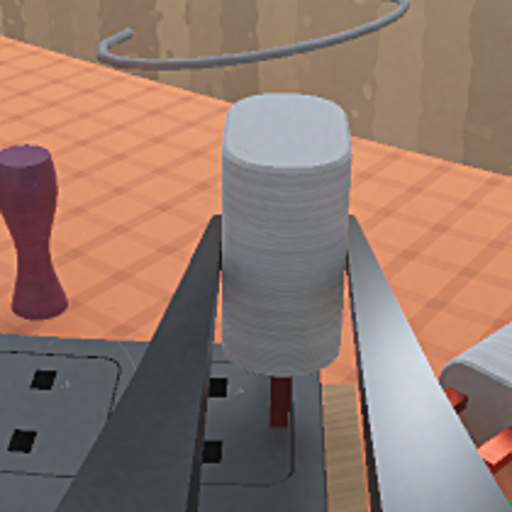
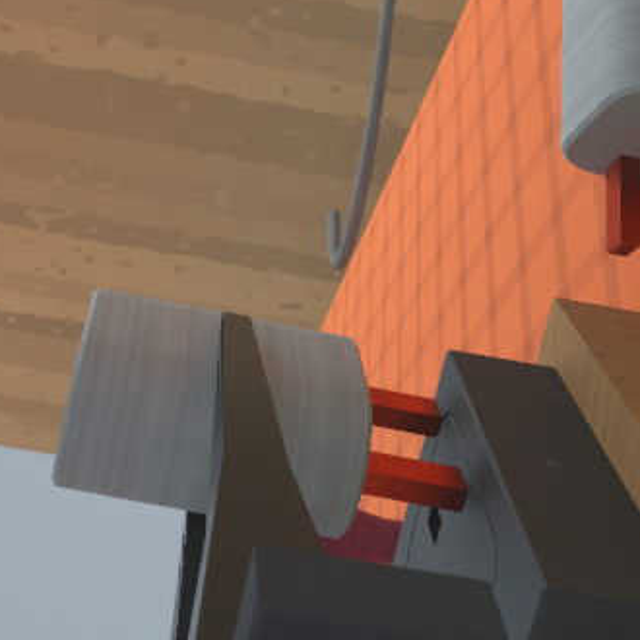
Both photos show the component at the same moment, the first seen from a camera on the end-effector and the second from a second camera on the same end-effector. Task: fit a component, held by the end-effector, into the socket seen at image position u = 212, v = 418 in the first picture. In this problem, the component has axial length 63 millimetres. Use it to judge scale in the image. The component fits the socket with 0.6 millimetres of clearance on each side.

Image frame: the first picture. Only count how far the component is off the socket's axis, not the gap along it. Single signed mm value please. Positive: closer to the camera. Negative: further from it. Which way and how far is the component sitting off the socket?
-9

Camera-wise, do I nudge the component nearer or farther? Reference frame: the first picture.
nearer

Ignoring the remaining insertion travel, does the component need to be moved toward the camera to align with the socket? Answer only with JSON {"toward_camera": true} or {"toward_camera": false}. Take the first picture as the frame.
{"toward_camera": true}

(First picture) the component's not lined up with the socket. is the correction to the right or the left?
to the left

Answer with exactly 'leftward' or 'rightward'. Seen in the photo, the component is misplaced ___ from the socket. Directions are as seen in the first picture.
rightward

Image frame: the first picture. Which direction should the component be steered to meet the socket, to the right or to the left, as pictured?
It should be steered to the left.
